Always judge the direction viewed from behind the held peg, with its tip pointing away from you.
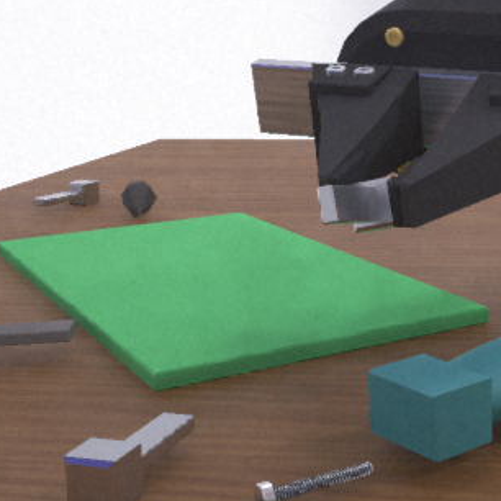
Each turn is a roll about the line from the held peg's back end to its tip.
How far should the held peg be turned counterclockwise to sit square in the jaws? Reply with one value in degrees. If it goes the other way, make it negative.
16
